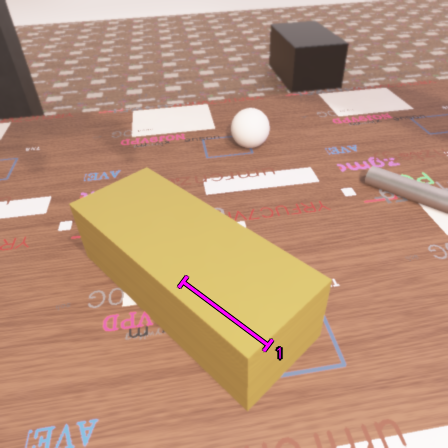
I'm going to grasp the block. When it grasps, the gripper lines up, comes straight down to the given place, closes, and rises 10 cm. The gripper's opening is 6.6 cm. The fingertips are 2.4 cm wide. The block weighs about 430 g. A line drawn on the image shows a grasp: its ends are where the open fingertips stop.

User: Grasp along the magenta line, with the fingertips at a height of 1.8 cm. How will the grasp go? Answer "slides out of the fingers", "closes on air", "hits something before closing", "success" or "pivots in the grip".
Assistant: hits something before closing
